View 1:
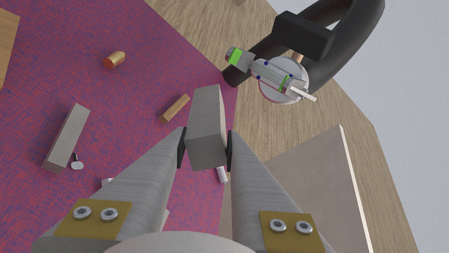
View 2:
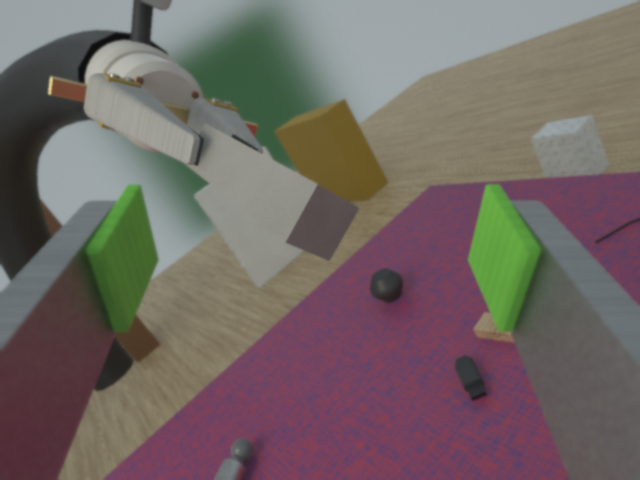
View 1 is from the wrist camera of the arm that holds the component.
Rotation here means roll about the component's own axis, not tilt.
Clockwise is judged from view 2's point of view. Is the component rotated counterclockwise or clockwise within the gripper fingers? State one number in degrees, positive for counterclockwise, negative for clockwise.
-16
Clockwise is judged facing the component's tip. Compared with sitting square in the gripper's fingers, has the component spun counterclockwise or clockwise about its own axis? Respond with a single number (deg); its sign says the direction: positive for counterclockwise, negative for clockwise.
-16
